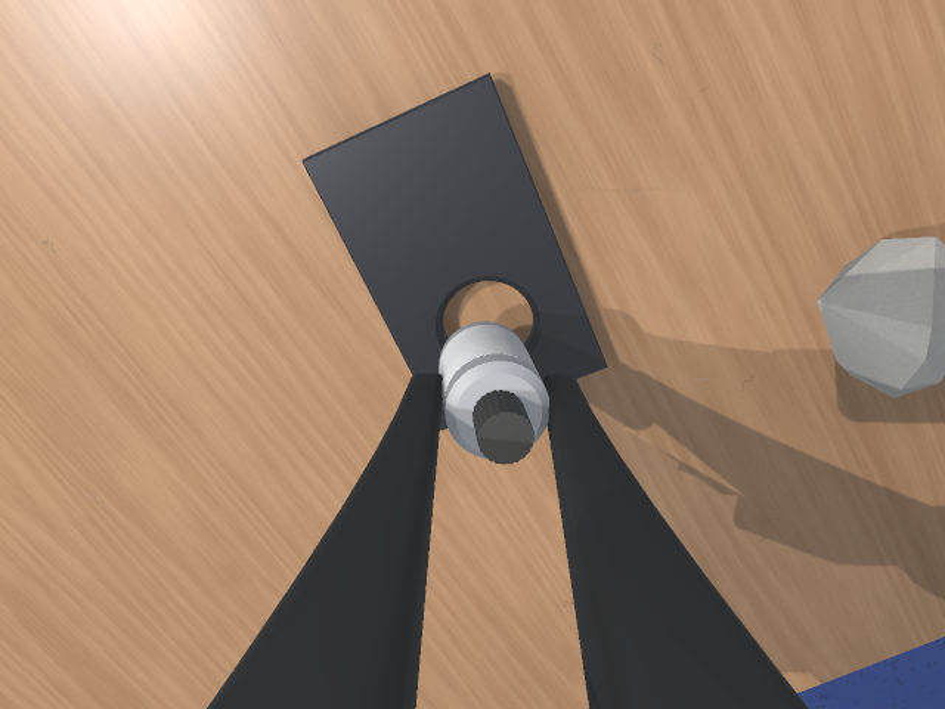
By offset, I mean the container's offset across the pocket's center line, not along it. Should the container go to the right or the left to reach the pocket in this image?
The right
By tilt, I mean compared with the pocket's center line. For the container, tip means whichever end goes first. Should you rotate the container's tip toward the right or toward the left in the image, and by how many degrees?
Toward the right, 5°
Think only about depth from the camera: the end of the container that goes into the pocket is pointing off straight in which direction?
Away from the camera
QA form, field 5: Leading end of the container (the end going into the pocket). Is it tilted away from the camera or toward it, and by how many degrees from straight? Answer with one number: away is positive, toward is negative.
6°
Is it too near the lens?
No
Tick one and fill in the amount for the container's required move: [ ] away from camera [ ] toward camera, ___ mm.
Toward camera, 5 mm
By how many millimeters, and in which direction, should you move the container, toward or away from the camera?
5 mm toward the camera
